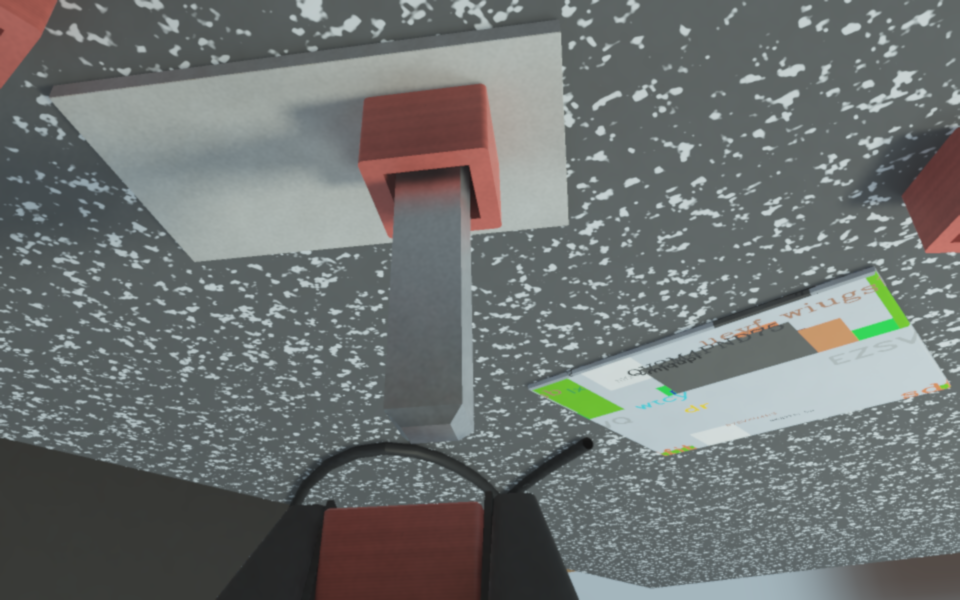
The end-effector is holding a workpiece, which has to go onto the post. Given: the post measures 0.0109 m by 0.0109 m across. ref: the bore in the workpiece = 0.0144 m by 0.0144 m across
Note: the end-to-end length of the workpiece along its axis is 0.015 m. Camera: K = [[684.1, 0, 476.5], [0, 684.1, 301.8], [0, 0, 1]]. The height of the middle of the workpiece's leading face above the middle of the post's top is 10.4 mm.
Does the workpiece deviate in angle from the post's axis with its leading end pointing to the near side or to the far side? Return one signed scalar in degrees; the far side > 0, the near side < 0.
3

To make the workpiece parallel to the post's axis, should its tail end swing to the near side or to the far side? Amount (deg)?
3° to the far side

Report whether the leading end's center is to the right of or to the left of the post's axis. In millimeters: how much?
1.5 mm left

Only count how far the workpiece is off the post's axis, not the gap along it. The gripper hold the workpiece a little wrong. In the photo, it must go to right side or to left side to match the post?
Right side

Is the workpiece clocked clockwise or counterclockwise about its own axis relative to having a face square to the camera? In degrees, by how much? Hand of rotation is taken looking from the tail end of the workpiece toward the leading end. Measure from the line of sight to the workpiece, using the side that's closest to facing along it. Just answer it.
13° counterclockwise

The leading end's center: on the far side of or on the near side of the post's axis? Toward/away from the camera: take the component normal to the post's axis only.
far side

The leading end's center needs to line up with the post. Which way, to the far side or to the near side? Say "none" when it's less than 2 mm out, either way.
near side

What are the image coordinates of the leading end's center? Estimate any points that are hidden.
(417, 526)

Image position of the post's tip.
(430, 434)

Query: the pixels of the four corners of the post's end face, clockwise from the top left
(400, 427), (450, 423), (458, 440), (411, 443)

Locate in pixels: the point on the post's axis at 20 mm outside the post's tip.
(427, 586)

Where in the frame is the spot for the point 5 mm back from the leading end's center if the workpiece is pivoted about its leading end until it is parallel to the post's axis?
(416, 562)

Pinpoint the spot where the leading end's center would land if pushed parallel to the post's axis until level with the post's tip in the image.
(419, 456)
